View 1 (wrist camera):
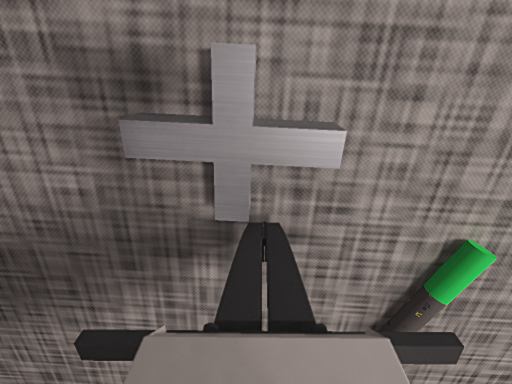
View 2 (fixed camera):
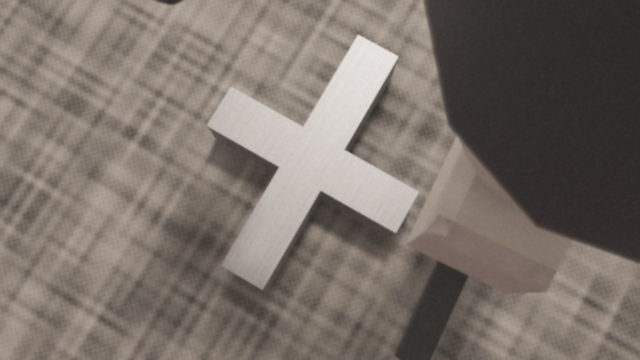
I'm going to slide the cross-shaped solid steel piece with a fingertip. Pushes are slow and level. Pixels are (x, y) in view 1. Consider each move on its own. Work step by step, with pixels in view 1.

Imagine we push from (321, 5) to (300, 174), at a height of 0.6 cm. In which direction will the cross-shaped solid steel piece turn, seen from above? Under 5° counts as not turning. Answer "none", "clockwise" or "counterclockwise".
Center of mass: (234, 139)
Looking along the push, its line passes 3.5 cm left of the center of mass.
Pushing on the left turns it clockwise.
Answer: clockwise

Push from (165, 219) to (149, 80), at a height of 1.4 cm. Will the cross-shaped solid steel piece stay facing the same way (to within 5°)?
Center of mass: (234, 139)
Looking along the push, its line passes 3.8 cm left of the center of mass.
Pushing on the left turns it clockwise.
Answer: No.

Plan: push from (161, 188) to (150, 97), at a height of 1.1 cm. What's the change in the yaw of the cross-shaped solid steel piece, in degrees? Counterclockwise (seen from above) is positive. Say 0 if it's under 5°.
Center of mass: (234, 139)
Looking along the push, its line passes 3.9 cm left of the center of mass.
Pushing on the left turns it clockwise.
Answer: -34

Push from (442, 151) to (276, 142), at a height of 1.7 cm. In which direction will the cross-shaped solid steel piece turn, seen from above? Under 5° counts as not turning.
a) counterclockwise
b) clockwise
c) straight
Center of mass: (234, 139)
Looking along the push, its line passes 0.1 cm right of the center of mass.
That leaves almost no lever to turn it.
Answer: c

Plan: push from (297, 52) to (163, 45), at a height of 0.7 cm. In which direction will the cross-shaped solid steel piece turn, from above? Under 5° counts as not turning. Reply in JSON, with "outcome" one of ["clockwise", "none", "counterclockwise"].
Center of mass: (234, 139)
Looking along the push, its line passes 3.9 cm right of the center of mass.
Pushing on the right turns it counterclockwise.
Answer: {"outcome": "counterclockwise"}

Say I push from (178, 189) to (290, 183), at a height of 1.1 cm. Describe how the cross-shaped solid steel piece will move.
Center of mass: (234, 139)
Looking along the push, its line passes 2.5 cm right of the center of mass.
Pushing on the right turns it counterclockwise.
Answer: It slides, and turns counterclockwise by about 50° (seen from above).

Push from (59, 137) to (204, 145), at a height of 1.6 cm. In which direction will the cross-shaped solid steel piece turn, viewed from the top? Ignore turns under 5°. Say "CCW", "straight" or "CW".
Center of mass: (234, 139)
Looking along the push, its line passes 0.2 cm right of the center of mass.
That leaves almost no lever to turn it.
Answer: straight

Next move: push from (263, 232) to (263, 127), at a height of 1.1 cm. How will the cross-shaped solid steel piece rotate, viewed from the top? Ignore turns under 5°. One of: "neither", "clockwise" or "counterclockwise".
Center of mass: (234, 139)
Looking along the push, its line passes 1.4 cm right of the center of mass.
Pushing on the right turns it counterclockwise.
Answer: counterclockwise
